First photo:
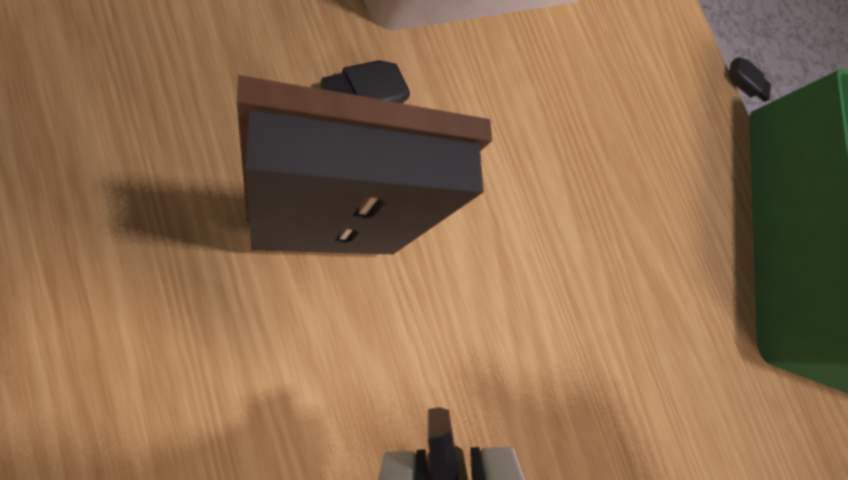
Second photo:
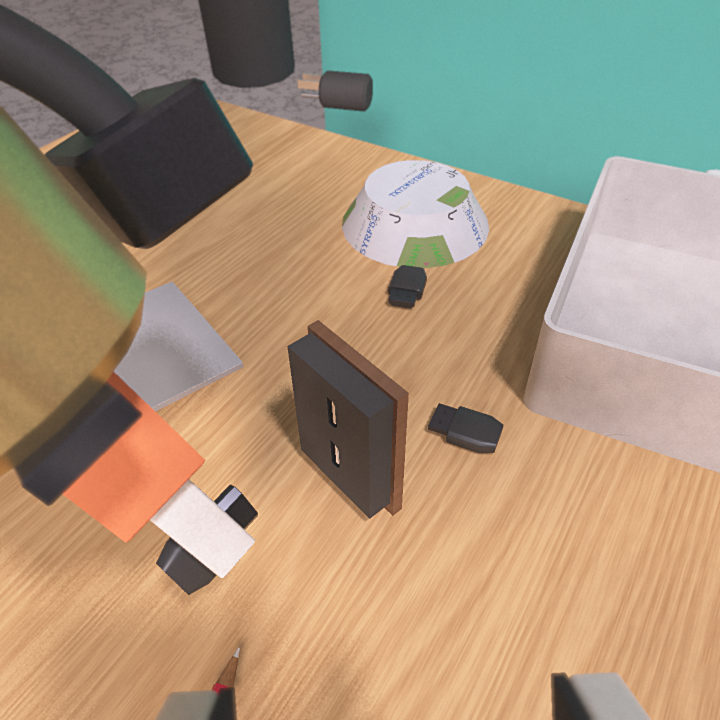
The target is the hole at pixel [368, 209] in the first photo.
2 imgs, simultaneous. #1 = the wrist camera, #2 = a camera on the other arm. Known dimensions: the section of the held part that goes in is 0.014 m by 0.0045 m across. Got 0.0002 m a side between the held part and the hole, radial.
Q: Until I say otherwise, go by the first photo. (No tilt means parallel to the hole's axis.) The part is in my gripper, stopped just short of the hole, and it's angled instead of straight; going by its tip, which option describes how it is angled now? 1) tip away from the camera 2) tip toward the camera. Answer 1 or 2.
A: 2
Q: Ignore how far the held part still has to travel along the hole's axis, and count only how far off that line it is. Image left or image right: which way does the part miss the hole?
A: Image right
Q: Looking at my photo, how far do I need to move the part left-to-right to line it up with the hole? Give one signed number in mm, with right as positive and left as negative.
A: -13 mm
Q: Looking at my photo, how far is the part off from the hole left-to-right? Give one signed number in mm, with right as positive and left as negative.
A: +13 mm
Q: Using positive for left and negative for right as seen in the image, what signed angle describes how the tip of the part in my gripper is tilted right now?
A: 6°
